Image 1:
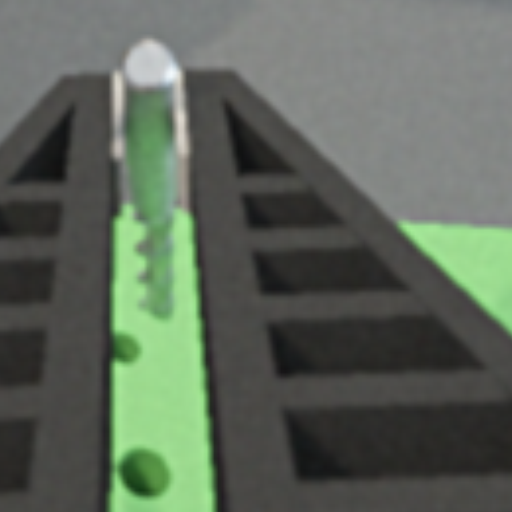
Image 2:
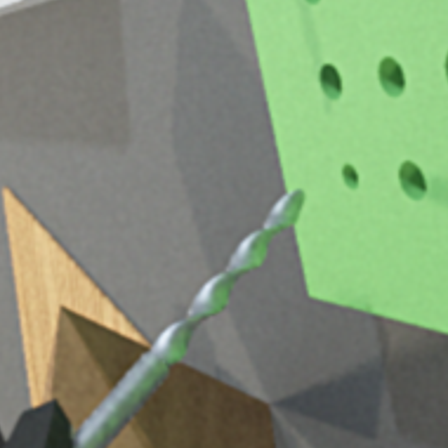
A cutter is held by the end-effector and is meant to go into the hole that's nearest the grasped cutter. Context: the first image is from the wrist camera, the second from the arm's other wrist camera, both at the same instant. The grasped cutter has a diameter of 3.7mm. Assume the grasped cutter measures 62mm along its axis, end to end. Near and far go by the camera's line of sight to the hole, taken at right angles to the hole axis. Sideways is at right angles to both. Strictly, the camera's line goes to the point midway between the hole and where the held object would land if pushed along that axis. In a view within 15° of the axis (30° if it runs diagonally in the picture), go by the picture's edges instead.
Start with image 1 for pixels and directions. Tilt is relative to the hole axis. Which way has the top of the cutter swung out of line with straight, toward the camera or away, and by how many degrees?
Toward the camera, 27.6°
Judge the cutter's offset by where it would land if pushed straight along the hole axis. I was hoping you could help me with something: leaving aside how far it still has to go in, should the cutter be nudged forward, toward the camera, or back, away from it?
back
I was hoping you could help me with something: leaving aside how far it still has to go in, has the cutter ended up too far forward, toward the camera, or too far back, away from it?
forward
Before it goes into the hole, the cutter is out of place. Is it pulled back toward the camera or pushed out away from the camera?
Pulled back
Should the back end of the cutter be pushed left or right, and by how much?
Right, 7.0°
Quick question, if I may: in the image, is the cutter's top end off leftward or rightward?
It is off 7.0° leftward.
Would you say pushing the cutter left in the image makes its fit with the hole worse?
No
